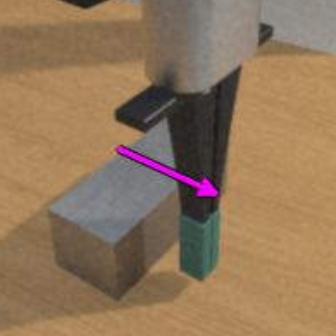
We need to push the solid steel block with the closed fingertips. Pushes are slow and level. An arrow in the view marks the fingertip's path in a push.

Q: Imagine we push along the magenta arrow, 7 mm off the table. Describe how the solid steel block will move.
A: It slides, and turns clockwise by about 40° (seen from above).
